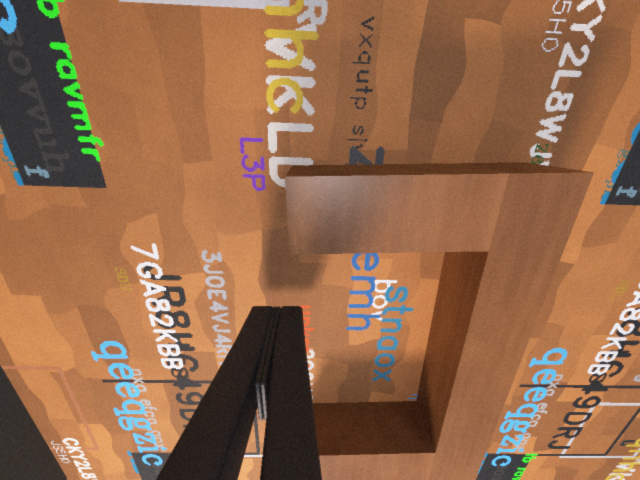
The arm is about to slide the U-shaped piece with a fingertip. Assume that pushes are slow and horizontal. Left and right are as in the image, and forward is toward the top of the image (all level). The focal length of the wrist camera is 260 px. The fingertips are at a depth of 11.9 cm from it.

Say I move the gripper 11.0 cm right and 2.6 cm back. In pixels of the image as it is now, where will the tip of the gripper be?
[501, 360]

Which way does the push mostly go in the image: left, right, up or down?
right

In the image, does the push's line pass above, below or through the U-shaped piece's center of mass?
Through it

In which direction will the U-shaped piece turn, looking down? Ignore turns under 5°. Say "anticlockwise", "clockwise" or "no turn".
no turn

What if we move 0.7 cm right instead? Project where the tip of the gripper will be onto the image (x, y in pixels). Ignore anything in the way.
[292, 321]

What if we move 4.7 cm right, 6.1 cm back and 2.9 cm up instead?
[384, 475]

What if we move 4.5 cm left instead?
[179, 322]
